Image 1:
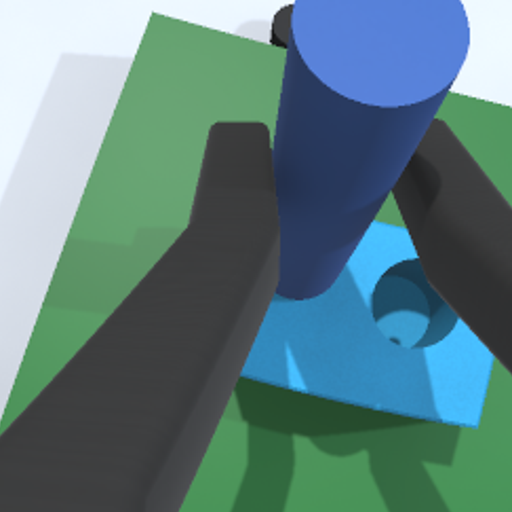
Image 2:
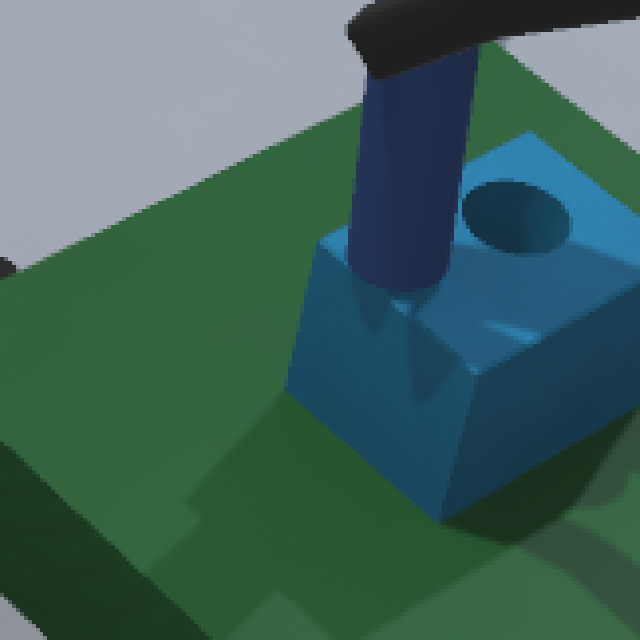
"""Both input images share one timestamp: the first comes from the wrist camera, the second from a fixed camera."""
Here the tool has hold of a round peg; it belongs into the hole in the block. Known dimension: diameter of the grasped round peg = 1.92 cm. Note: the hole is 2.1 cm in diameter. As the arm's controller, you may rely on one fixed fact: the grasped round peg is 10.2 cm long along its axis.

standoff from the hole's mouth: 1.9 mm
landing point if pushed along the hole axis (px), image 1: (298, 259)
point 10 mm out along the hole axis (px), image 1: (427, 298)
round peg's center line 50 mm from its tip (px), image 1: (325, 186)
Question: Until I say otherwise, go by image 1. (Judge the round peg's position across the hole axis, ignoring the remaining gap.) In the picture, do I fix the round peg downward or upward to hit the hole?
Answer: Fix it downward in the picture.
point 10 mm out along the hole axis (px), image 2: (526, 177)
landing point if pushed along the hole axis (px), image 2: (396, 265)
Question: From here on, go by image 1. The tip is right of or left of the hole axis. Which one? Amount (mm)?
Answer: left, 26.7 mm
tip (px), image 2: (397, 257)
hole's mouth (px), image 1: (417, 303)
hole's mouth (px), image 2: (516, 217)
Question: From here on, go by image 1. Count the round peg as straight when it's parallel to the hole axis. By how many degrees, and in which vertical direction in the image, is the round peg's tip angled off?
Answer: 5° down
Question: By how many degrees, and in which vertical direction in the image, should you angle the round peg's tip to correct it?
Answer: 5° up
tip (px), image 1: (299, 258)
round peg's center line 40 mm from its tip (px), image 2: (420, 84)
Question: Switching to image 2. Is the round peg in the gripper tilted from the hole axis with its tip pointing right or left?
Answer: right
